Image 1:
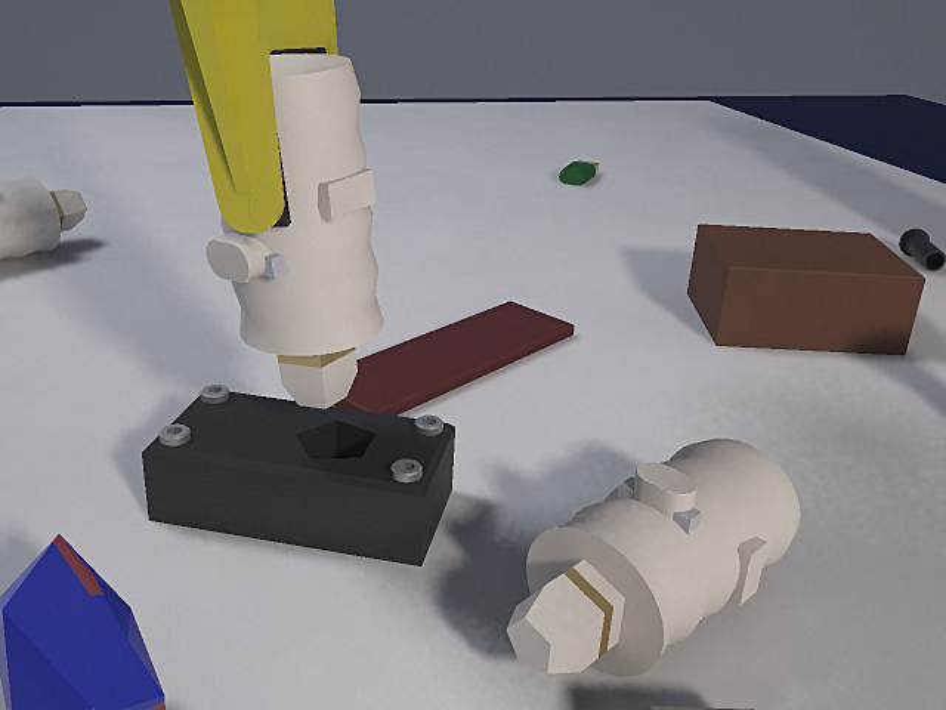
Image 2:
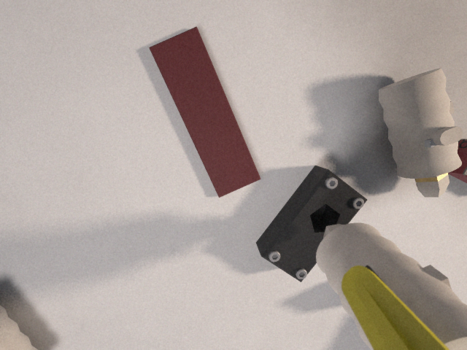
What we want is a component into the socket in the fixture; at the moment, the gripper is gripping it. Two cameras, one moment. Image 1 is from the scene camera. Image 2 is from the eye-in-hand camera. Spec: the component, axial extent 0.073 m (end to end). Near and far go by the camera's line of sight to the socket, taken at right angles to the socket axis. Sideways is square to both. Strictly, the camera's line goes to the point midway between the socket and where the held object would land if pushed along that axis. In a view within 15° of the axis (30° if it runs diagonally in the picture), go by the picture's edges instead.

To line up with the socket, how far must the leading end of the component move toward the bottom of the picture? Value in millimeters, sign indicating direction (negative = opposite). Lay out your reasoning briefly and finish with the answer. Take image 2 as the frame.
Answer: Leading end at (332, 232), socket at (324, 219)
Gap along the axis ≈ 11.4 mm
Pushed straight in, it lands at (323, 224)
Its miss has a component of 4.8 px toward the bottom of the picture
Scale that way ≈ 1.67 px/mm
Offset = 4.8 / 1.67 = 2.9 mm
Final answer: -2.9

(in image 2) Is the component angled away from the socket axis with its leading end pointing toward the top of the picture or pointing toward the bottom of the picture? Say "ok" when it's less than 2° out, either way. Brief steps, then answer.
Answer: Leading end at (332, 232)
20 mm back along its center line: (351, 253)
If it were straight, that would be at (353, 249)
The difference has a component of 4.3 px toward the bottom of the picture
At about 2.12 px/mm, that's 4.3 / 2.12 = 2.0 mm
Its tail end leans asin(2.0 / 20) = 6° that way, so its leading end points toward the top of the picture
Final answer: up

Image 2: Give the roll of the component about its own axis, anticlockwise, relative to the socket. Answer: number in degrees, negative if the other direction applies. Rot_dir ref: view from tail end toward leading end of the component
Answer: -26
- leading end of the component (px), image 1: (321, 397)
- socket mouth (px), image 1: (336, 440)
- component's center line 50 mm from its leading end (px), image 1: (292, 182)
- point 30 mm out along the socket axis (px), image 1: (335, 322)
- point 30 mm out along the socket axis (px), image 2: (353, 242)
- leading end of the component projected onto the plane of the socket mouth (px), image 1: (322, 441)
